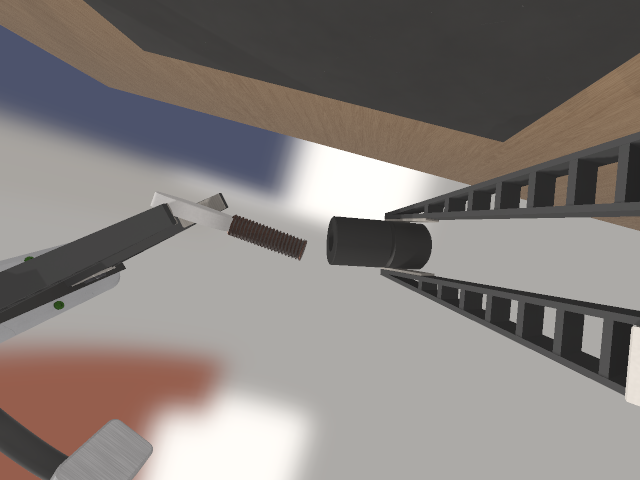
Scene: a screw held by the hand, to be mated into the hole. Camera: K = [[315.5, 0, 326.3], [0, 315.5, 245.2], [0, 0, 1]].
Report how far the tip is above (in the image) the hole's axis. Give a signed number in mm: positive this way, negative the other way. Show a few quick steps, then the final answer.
Tip at [303, 250], hole at [331, 240]
Gap along the axis ≈ 12.2 mm
Pushed straight in, it lands at [330, 252]
Its miss has a component of 12.1 px down in the image
Scale that way ≈ 2.23 px/mm
Offset = 12.1 / 2.23 = 5.4 mm
=> -5.4
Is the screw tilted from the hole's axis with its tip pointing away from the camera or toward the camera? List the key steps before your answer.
If it were straight, the screw would be seen about 83° from end-on
It's seen about 94° from end-on
Its back end leans 94 - 83 = 11° away from the camera, so its tip points toward the camera
=> Toward
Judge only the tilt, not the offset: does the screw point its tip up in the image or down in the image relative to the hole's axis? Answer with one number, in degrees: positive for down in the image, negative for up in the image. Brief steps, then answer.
Tip at [303, 250]
50 mm back along its center line: [197, 212]
If it were straight, that would be at [182, 243]
The difference has a component of 32.6 px up in the image
At about 2.35 px/mm, that's 32.6 / 2.35 = 13.9 mm
Its back end leans asin(13.9 / 50) = 16° that way, so its tip points down in the image
=> 16
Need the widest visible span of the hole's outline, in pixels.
23 px
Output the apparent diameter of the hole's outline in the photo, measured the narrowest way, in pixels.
5 px
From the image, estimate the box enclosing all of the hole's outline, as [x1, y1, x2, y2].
[328, 229, 333, 251]
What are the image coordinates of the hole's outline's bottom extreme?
[330, 251]
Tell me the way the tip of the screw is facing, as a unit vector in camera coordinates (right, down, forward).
[0.94, 0.34, -0.01]
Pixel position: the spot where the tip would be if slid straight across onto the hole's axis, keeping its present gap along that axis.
[304, 238]
